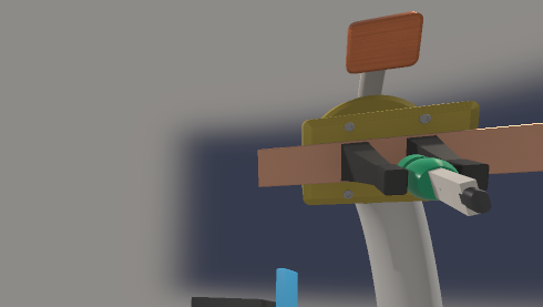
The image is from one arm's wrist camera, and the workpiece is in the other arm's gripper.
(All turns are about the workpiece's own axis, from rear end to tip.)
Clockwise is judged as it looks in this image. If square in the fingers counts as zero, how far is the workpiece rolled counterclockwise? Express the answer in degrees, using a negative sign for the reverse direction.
+15
